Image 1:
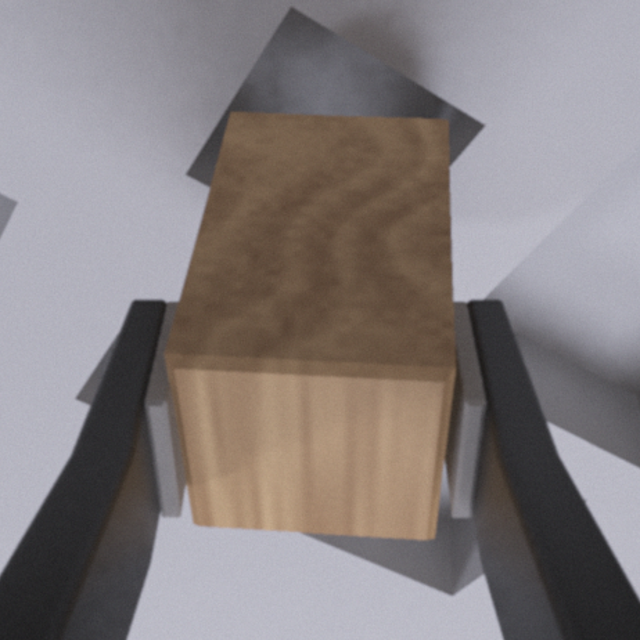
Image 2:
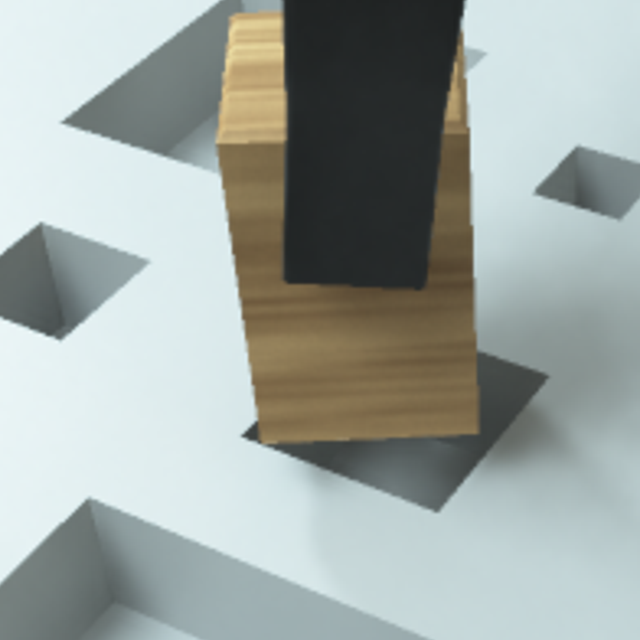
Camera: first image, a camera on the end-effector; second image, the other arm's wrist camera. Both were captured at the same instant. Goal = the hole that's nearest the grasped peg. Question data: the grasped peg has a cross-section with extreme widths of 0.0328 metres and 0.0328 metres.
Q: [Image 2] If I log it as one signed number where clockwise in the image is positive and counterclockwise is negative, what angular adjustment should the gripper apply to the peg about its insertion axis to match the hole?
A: 32°
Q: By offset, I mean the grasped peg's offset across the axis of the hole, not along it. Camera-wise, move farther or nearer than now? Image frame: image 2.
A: Farther
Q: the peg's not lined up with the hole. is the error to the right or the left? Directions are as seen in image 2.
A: to the left
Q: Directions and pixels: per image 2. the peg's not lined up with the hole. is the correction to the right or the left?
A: to the right
